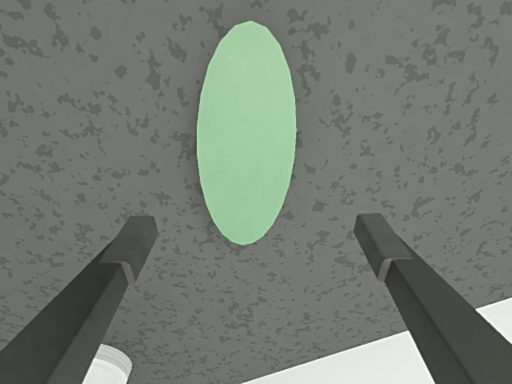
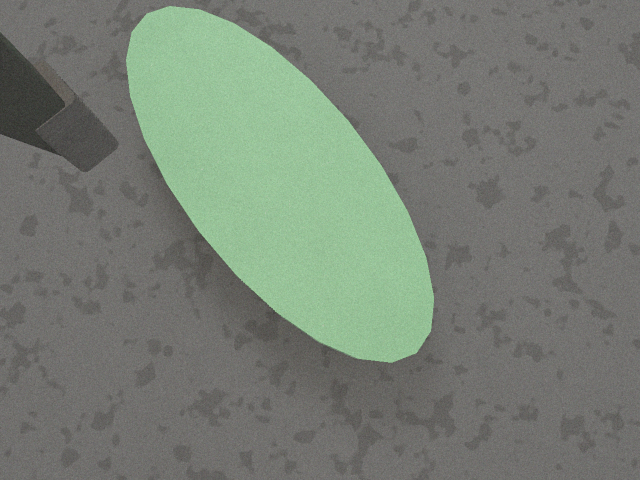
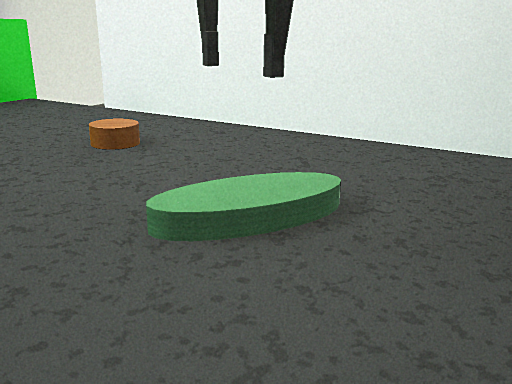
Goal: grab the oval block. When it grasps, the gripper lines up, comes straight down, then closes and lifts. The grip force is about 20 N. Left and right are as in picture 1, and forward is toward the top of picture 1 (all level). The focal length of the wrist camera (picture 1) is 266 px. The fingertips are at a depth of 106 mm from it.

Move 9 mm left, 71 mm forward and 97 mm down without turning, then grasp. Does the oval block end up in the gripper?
No

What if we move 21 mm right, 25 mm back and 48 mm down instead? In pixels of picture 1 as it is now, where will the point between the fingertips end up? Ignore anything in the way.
(289, 208)

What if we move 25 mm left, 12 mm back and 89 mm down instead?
(219, 161)

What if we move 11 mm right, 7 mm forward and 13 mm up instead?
(287, 230)

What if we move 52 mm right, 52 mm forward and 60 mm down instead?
(359, 65)

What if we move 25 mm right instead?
(317, 224)

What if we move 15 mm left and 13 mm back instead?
(219, 249)

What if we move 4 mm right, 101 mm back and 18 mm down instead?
(261, 331)

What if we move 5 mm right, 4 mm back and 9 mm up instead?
(270, 248)
